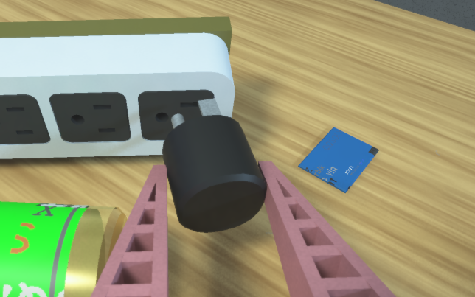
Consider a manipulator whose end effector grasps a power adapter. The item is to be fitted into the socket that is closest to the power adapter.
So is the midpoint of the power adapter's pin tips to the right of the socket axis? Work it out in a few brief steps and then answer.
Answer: Leading end at (192, 115), socket at (176, 117)
Gap along the axis ≈ 9.0 mm
Pushed straight in, it lands at (191, 99)
Its miss has a component of 15.7 px to the right
Scale that way ≈ 2.51 px/mm
Offset = 15.7 / 2.51 = 6.3 mm
=> yes
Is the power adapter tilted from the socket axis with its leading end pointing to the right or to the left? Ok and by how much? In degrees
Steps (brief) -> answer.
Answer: Leading end at (192, 115)
30 mm back along its center line: (212, 176)
If it were straight, that would be at (197, 177)
The difference has a component of 15.4 px to the right
At about 3.01 px/mm, that's 15.4 / 3.01 = 5.1 mm
Its rear end leans asin(5.1 / 30) = 10° that way, so its leading end points to the left
=> 10 deg left
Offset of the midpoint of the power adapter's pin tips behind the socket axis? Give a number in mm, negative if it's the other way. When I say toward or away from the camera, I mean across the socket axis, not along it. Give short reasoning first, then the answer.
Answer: Leading end at (192, 115), socket at (176, 117)
Gap along the axis ≈ 9.0 mm
Pushed straight in, it lands at (191, 99)
Its miss has a component of 16.4 px toward the viewer
Scale that way ≈ 1.91 px/mm
Offset = 16.4 / 1.91 = 8.6 mm
=> -8.6
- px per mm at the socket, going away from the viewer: 1.8
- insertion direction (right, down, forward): [-0.02, -0.79, 0.62]
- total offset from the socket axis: 10.7 mm
